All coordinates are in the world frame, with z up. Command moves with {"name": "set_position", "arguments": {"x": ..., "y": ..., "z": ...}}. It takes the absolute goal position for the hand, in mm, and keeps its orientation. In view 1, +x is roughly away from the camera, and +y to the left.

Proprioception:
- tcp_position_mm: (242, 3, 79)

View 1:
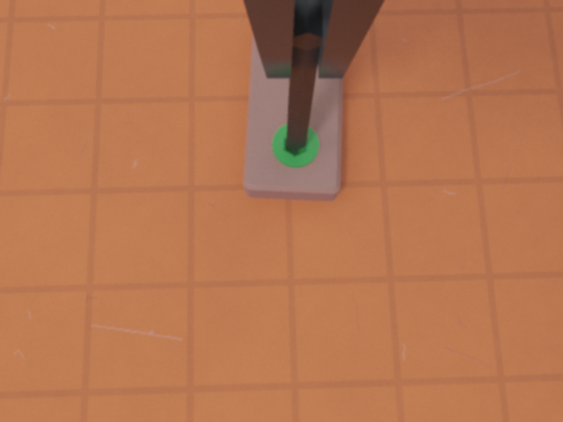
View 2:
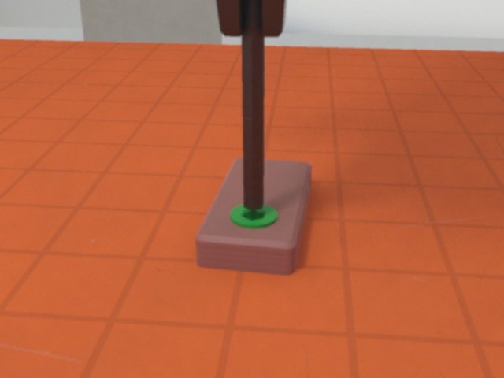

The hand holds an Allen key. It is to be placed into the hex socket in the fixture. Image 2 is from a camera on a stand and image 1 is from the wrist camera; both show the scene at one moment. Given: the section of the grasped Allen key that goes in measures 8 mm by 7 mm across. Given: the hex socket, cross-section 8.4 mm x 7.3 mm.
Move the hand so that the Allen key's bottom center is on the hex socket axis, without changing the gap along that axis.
{"name": "set_position", "arguments": {"x": 242, "y": 3, "z": 79}}

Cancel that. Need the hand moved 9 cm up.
{"name": "set_position", "arguments": {"x": 242, "y": 3, "z": 169}}
